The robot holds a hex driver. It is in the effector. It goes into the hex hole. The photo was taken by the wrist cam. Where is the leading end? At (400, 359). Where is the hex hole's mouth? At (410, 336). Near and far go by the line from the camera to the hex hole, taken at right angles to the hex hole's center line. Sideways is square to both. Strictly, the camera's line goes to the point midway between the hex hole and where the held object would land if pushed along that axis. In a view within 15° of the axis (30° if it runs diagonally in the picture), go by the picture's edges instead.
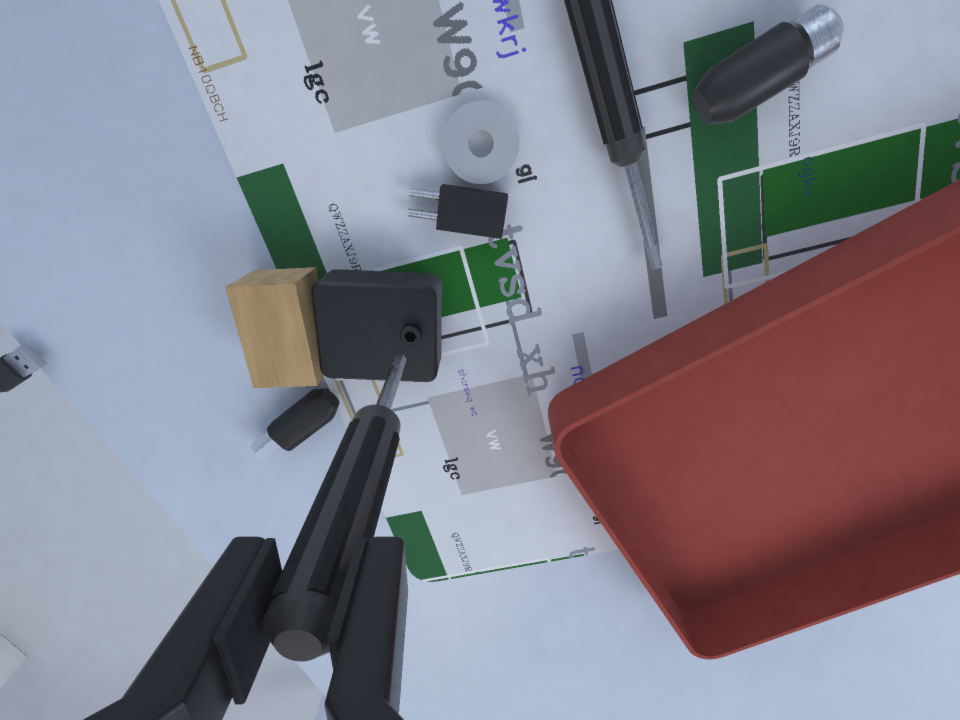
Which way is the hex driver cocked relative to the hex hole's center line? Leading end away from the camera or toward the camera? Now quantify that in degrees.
1 degree away

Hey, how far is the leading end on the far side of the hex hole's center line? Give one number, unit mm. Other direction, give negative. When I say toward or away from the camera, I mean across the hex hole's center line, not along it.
-0.5

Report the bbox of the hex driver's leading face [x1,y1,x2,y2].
[394, 353, 406, 363]

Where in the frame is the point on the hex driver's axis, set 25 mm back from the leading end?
(389, 390)

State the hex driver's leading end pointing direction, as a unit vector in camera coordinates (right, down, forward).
[0.00, -0.42, 0.91]

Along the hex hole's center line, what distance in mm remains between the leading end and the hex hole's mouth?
23.7 mm

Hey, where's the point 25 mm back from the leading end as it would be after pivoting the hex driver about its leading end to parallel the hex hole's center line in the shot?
(387, 390)

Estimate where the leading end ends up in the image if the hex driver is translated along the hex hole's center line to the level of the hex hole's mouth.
(410, 335)
